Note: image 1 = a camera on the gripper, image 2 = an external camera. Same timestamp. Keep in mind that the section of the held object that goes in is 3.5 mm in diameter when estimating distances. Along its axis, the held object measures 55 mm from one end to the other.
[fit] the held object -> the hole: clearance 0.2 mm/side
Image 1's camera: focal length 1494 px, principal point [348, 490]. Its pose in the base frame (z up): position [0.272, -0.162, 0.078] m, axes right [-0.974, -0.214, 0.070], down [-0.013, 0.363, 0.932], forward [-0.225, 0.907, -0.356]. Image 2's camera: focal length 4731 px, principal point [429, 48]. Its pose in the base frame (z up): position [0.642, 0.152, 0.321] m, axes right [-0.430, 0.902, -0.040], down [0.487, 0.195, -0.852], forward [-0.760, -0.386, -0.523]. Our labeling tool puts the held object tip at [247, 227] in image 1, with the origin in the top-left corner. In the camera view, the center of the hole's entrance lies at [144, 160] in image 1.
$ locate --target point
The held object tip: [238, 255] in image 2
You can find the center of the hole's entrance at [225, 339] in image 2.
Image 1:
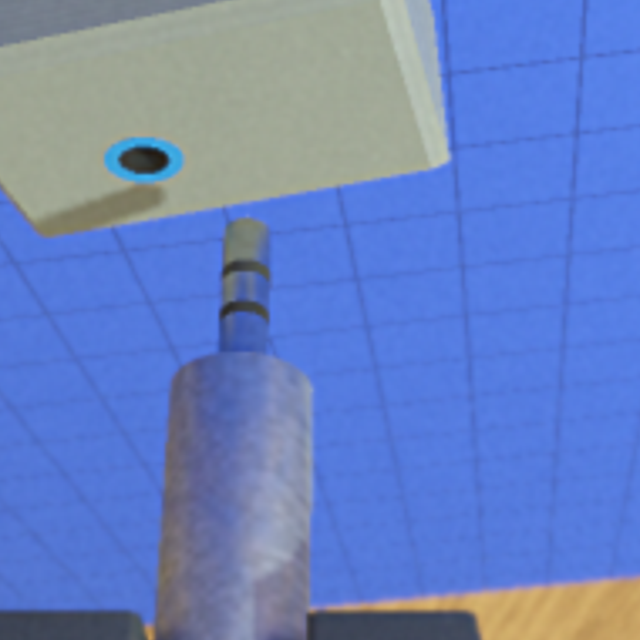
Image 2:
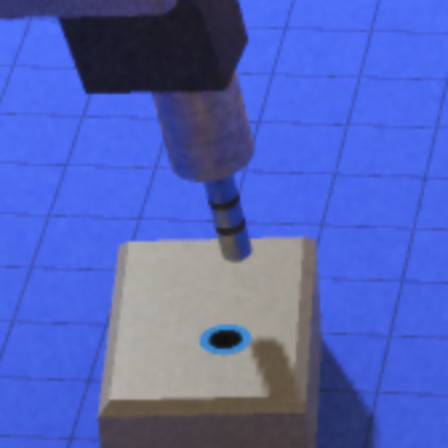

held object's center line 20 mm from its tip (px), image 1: [238, 467]

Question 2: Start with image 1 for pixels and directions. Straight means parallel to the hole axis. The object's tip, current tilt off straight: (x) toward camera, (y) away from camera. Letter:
y

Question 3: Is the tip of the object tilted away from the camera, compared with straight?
Yes

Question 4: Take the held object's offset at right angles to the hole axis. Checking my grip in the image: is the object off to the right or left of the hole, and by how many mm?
Right, 7.4 mm

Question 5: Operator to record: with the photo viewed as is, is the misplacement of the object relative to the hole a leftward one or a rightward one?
Rightward
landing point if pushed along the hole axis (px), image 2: [241, 302]

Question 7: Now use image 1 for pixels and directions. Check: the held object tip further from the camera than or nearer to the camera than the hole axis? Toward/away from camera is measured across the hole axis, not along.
nearer

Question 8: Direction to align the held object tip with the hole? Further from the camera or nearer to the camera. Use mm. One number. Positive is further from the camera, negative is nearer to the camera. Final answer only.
0.6
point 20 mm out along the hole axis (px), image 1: [150, 405]
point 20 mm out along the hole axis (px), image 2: [214, 190]
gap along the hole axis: 6.4 mm
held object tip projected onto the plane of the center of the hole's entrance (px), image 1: [243, 153]
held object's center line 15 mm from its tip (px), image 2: [210, 148]

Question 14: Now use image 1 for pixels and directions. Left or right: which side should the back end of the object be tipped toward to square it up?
Right

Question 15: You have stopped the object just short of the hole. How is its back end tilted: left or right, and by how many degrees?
Left, 5°
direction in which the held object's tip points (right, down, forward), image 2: [0.18, 0.82, 0.55]
